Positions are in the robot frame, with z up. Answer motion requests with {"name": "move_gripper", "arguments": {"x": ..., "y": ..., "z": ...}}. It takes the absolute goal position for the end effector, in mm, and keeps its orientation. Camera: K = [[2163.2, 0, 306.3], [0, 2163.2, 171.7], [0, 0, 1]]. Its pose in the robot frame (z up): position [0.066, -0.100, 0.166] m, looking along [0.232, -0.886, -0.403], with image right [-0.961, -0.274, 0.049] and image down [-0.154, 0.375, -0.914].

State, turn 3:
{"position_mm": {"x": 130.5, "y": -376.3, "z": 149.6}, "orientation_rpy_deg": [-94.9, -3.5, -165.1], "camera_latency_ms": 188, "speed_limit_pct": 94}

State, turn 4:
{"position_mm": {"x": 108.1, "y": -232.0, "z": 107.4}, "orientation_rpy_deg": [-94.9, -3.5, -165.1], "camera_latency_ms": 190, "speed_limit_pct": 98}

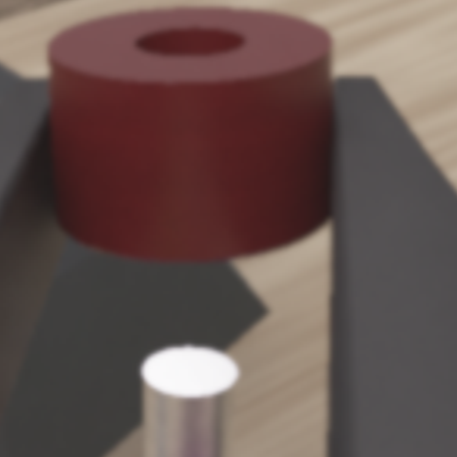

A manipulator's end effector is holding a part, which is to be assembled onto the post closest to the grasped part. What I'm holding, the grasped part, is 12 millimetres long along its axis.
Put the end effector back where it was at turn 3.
{"name": "move_gripper", "arguments": {"x": 130.5, "y": -376.3, "z": 149.6}}
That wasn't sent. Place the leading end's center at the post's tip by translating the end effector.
{"name": "move_gripper", "arguments": {"x": 108.5, "y": -233.4, "z": 94.8}}
